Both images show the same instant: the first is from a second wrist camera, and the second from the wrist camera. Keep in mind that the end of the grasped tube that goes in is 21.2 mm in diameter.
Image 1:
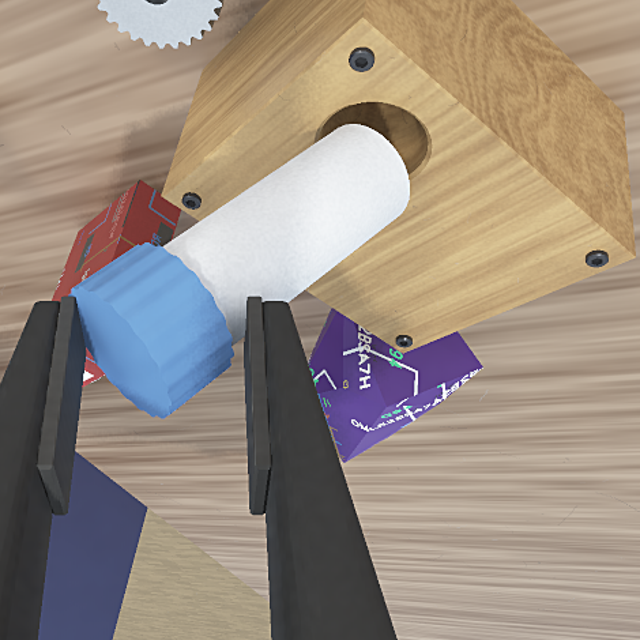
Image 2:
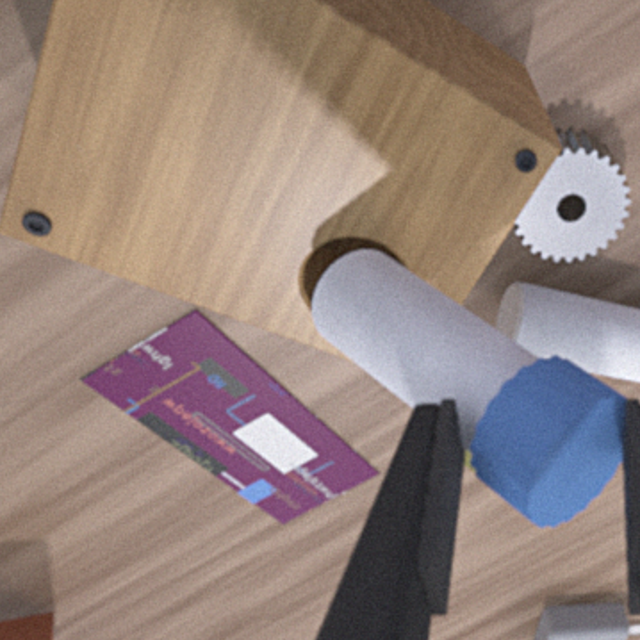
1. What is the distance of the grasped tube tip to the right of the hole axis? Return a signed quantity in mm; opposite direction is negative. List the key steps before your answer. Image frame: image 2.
Tip at (354, 296), hole at (356, 285)
Gap along the axis ≈ 5.6 mm
Pushed straight in, it lands at (354, 281)
Its miss has a component of 2.0 px left
Scale that way ≈ 4.92 px/mm
Offset = 2.0 / 4.92 = 0.4 mm
Answer: -0.4
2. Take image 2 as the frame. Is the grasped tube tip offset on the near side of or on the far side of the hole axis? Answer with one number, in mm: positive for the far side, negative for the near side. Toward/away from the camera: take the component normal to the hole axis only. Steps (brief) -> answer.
Image 2: tip at (354, 296), hole at (356, 285)
Image 1: tip at (369, 171), hole at (371, 148)
Let g be the gap along the axis, d the offset away from image 2's camera, and s the offset to the right in image 2
s ≈ -0.4 mm
In image 2 it looks 2.2 mm out along the axis: 0.54 g + 0.84 d = 2.2
In image 1 it looks 4.5 mm out along the axis: 0.68 g - 0.71 d - 0.18 s = 4.5
Solving: g = 5.5 mm, d = -0.9 mm
Answer: -0.9
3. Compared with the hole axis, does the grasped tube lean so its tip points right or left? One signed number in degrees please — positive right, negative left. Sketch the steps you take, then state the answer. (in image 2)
Tip at (354, 296)
50 mm back along its center line: (522, 418)
If it were straight, that would be at (359, 468)
The difference has a component of 167.3 px right
At about 5.93 px/mm, that's 167.3 / 5.93 = 28.2 mm
Its rear end leans asin(28.2 / 50) = 34° that way, so its tip points left
Answer: -34
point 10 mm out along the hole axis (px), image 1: (366, 184)
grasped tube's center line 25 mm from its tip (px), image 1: (283, 234)
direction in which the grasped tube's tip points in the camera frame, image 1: [0.73, -0.56, 0.40]
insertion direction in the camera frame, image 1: [0.21, -0.84, 0.50]
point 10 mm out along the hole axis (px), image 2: (357, 312)
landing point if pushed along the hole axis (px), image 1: (372, 152)
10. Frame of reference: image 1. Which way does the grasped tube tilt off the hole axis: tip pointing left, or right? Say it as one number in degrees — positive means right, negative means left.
+34
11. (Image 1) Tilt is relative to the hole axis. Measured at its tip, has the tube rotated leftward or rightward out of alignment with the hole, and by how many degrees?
Rightward, 34°
